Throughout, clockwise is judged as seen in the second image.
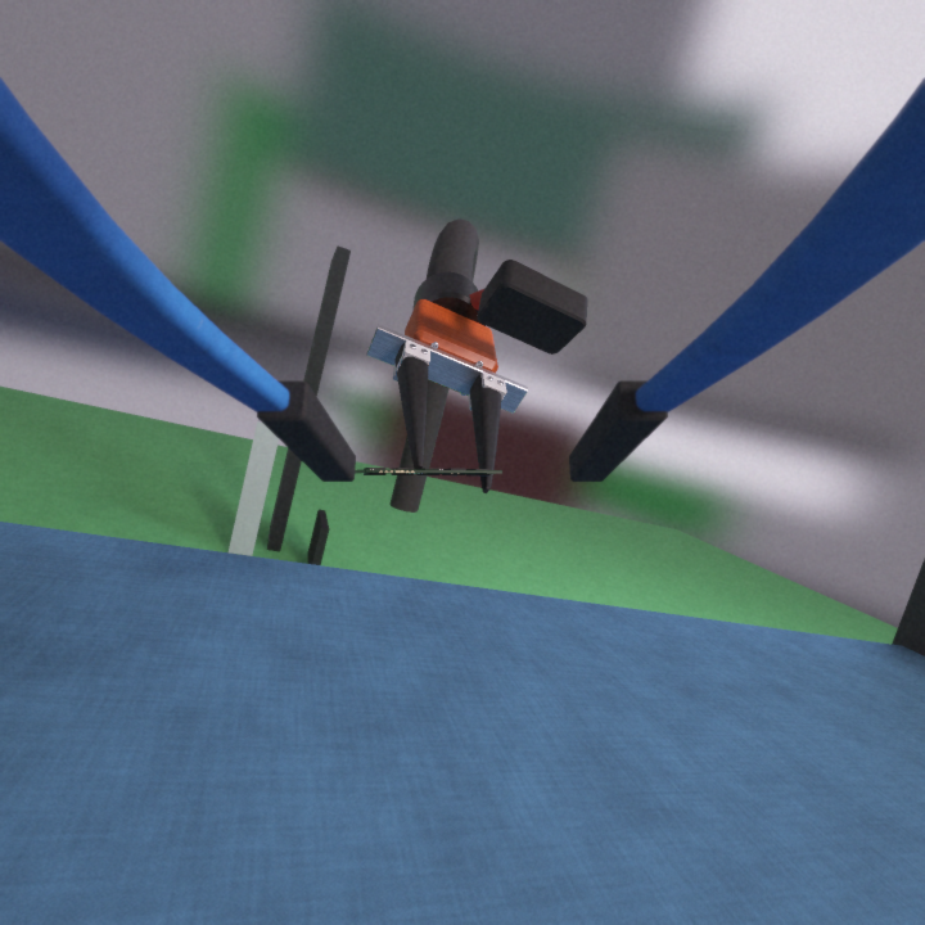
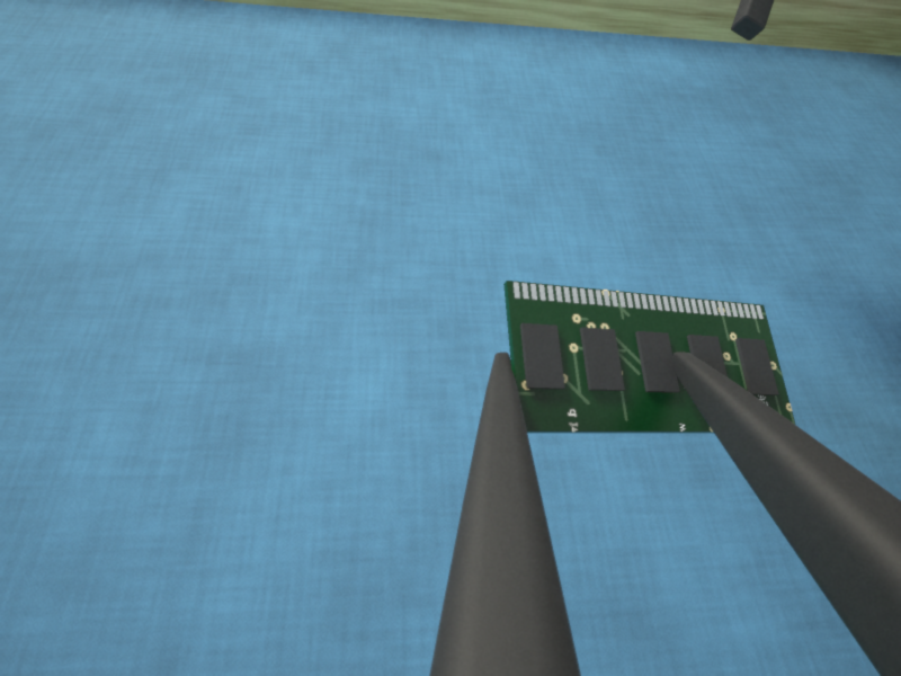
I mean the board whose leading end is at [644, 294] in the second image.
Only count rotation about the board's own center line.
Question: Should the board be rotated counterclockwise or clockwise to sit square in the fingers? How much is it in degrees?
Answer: 18 degrees counterclockwise

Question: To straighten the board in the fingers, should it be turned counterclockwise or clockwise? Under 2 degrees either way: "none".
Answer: counterclockwise
